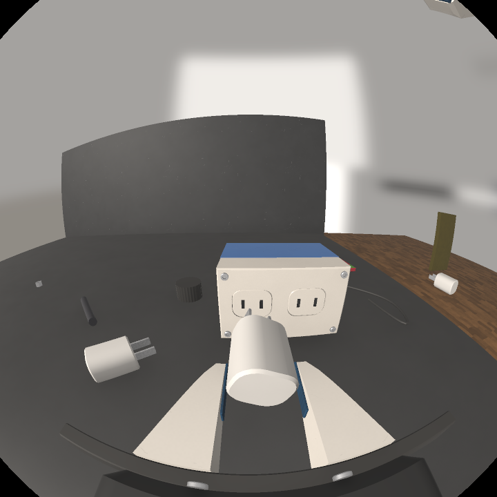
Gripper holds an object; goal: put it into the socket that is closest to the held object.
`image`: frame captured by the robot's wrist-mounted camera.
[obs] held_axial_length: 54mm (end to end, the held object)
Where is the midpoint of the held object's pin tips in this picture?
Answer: (257, 316)

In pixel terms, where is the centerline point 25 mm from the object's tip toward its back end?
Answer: (259, 344)

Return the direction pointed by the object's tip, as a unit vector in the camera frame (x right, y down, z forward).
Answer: [0.00, -0.26, 0.97]

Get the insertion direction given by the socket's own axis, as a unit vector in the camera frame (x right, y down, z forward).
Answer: [0.00, -0.26, 0.97]

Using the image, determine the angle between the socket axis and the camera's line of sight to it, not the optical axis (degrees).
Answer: 31

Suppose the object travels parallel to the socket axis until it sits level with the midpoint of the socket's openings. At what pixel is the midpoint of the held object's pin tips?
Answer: (256, 298)

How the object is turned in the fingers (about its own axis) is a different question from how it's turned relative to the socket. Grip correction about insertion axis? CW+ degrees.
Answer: -25°

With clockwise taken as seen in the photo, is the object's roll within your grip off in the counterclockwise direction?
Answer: No

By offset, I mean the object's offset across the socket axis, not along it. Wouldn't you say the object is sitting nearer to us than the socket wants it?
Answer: Yes

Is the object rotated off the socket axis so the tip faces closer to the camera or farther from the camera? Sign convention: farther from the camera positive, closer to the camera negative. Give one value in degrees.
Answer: 0

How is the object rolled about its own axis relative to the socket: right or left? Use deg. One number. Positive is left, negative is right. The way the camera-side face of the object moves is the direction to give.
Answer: -25
